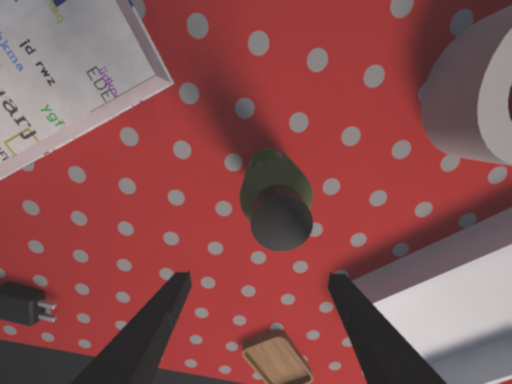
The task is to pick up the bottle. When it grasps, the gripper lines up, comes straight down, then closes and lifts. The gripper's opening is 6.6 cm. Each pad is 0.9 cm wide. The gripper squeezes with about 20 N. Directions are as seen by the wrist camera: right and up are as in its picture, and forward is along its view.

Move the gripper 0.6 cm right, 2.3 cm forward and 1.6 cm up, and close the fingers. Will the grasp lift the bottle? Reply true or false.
false

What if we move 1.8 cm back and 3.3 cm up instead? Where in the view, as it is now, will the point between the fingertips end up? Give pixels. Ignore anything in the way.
(260, 216)

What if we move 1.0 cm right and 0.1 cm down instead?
(280, 281)

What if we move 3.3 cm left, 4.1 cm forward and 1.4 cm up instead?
(210, 232)

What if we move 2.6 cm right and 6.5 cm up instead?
(313, 143)

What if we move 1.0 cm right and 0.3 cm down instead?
(280, 286)

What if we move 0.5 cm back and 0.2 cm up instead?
(259, 280)

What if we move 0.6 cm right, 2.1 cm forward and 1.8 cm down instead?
(269, 294)
